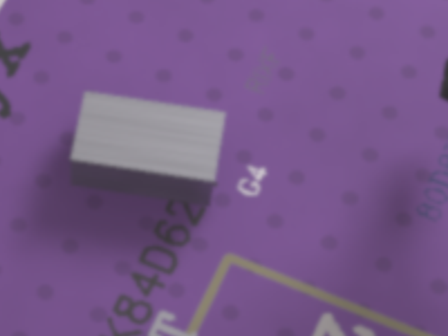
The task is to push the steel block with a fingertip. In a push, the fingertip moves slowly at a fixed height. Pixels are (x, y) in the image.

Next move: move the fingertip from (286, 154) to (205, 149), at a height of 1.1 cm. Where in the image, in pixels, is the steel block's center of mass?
(147, 148)

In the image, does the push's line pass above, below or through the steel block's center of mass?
Through it

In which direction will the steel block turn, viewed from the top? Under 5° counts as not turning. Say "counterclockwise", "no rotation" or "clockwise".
no rotation
